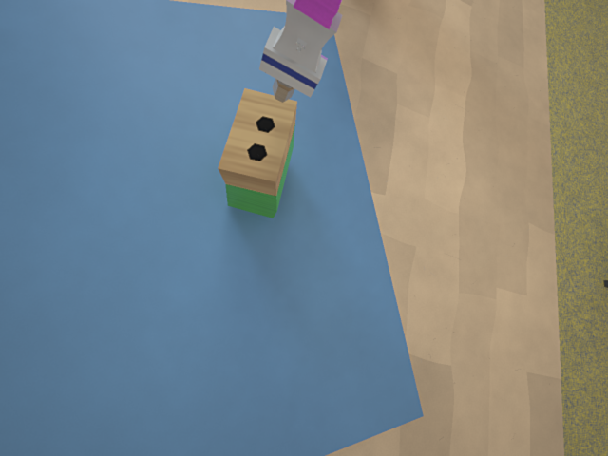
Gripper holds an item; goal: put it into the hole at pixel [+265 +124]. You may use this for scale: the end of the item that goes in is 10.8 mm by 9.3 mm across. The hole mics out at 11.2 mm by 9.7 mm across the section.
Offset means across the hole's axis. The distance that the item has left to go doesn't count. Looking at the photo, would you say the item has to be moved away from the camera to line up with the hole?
No
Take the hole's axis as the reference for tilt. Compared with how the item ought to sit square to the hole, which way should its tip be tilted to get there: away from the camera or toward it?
Toward it
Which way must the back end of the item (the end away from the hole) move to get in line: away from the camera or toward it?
Away from the camera
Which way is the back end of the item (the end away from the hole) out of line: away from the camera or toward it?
Toward it
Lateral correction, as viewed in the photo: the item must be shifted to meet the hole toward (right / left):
Left
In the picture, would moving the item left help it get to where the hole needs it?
Yes
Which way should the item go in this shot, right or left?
It should go left.
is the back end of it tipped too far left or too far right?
right
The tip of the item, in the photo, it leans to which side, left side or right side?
left
